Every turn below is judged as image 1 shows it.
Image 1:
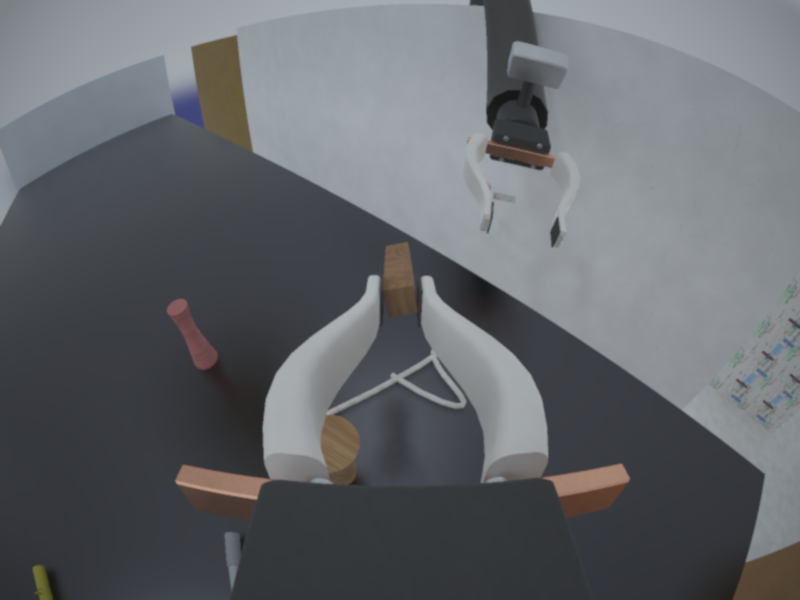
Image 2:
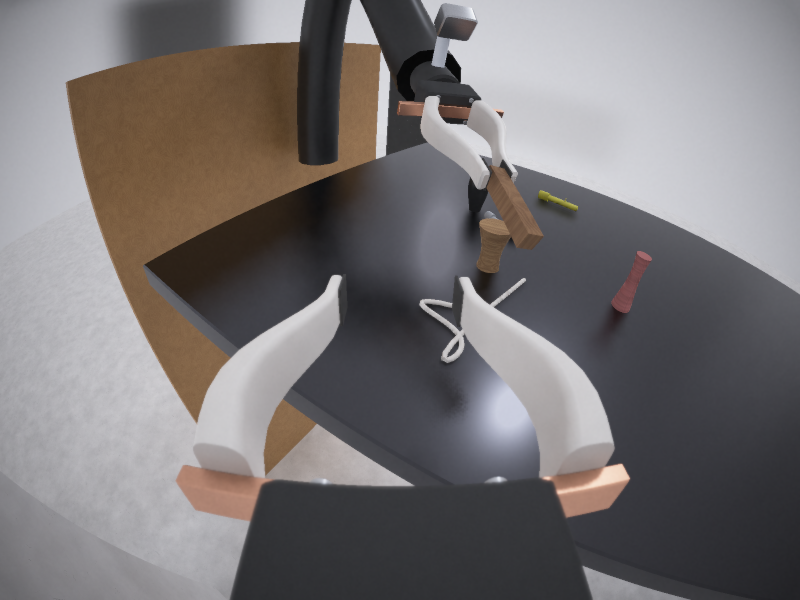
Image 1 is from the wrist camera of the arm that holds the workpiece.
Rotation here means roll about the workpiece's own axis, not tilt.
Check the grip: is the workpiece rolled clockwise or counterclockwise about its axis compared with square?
Counterclockwise
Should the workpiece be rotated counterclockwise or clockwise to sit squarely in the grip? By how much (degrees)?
Clockwise, 12.0°
